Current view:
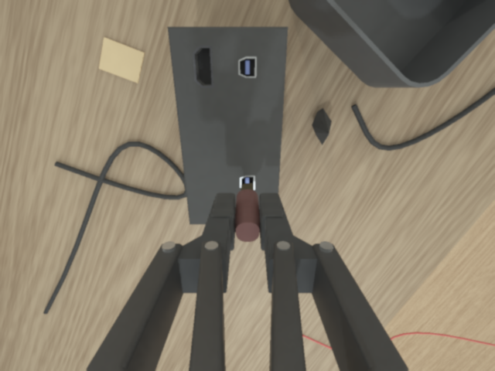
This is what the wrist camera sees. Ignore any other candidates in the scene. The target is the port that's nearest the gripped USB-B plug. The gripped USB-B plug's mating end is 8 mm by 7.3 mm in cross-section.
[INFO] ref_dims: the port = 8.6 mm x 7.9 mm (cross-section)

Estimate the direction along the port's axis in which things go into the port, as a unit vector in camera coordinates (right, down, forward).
[0.00, -0.44, 0.90]
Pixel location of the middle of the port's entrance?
(247, 182)
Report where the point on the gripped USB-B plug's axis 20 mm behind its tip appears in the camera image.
(247, 205)
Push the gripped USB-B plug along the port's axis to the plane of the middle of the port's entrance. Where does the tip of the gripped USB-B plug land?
(247, 183)
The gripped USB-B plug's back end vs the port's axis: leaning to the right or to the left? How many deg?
0 degrees
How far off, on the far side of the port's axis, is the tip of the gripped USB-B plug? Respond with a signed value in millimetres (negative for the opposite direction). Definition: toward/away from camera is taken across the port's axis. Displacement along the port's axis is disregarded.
0.2
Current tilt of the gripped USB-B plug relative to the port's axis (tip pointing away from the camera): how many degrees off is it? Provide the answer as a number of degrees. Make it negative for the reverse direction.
0
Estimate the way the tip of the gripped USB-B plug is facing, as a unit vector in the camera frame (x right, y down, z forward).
[-0.01, -0.44, 0.90]
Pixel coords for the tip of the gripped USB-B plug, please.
(247, 189)
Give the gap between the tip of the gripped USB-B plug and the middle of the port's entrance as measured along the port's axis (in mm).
8.4 mm
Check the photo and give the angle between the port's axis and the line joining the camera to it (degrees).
25 degrees
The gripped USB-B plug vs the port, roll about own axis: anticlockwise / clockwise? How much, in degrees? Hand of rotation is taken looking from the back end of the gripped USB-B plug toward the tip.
0 degrees
